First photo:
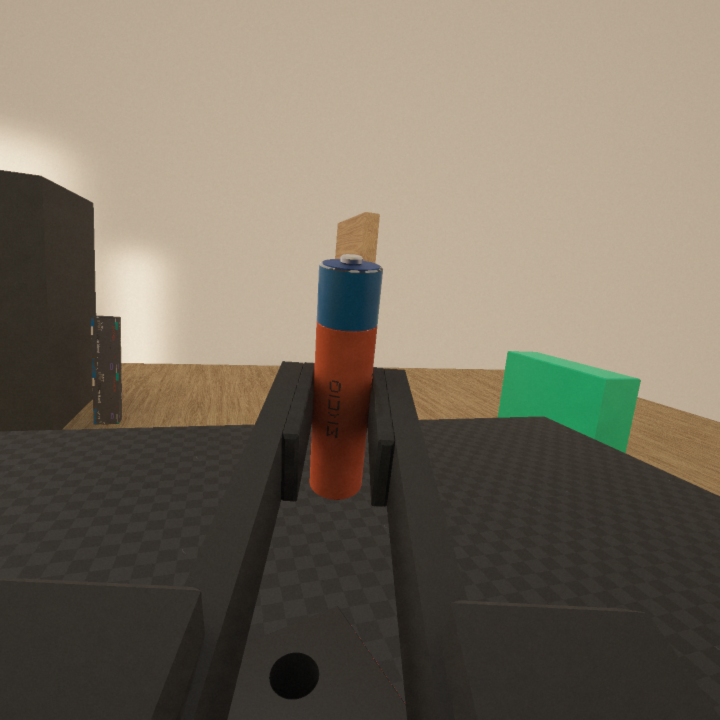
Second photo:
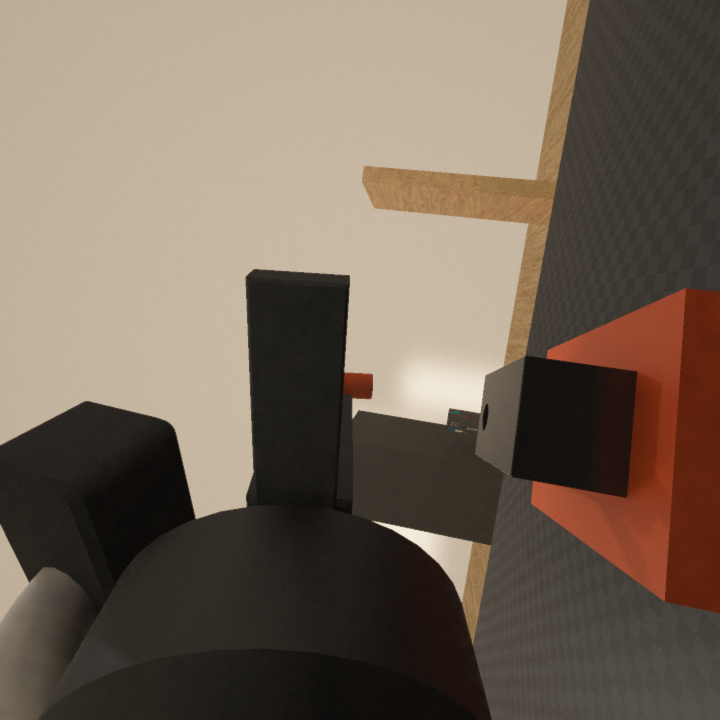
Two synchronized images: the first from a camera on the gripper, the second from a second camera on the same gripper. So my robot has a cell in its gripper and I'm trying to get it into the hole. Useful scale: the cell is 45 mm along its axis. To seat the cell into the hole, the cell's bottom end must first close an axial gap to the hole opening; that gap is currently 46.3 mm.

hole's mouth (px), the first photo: (294, 674)
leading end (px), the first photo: (335, 483)
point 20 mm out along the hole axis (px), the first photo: (300, 595)
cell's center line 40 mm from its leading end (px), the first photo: (349, 288)
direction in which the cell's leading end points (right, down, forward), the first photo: [-0.08, 0.93, 0.37]
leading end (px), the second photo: (372, 386)
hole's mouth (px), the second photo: (485, 417)
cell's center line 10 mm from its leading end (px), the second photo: (347, 385)
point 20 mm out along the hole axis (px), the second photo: (434, 408)
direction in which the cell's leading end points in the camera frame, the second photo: [1.00, 0.06, 0.05]
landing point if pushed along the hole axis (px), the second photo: (488, 405)
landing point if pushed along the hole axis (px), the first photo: (319, 676)

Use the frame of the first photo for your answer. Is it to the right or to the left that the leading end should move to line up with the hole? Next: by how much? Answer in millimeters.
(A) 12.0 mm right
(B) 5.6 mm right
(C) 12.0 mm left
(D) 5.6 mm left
D

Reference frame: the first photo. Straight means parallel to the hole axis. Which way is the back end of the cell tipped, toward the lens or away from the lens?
Toward the lens

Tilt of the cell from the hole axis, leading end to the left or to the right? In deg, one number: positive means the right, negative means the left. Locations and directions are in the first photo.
+1

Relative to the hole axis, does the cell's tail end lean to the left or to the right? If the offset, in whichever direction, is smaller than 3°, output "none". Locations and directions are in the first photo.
none
